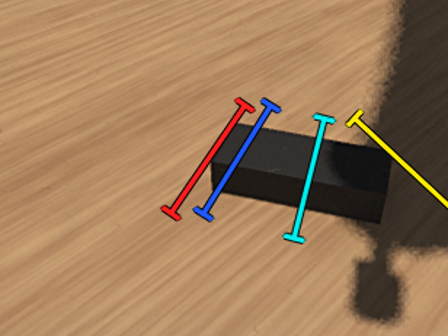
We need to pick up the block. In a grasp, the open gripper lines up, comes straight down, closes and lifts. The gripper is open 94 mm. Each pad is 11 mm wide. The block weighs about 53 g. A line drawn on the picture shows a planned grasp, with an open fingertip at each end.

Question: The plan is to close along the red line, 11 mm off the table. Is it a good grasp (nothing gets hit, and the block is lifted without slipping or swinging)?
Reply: No
